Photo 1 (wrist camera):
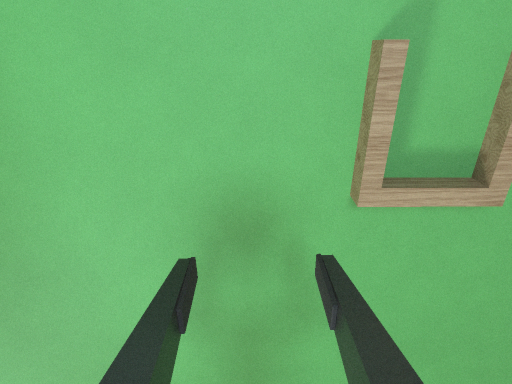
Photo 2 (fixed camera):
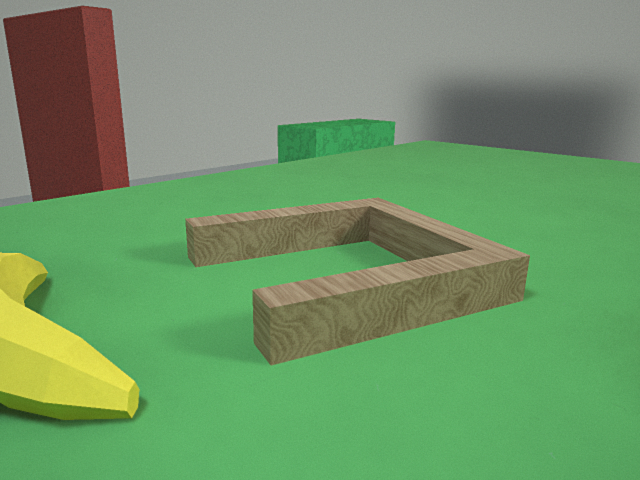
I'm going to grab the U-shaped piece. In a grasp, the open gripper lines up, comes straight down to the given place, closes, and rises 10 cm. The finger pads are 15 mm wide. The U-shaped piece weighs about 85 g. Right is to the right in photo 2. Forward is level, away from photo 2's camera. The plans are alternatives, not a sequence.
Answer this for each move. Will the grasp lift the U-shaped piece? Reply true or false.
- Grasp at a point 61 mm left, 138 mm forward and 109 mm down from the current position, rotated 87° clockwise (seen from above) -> true
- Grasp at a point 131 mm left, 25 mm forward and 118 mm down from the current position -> true
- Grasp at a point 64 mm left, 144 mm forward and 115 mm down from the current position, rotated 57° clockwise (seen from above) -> true
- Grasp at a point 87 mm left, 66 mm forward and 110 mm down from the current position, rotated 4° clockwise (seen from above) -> true
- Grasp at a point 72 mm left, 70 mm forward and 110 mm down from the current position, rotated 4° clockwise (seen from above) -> true
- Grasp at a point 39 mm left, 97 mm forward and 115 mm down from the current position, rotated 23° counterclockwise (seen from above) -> false
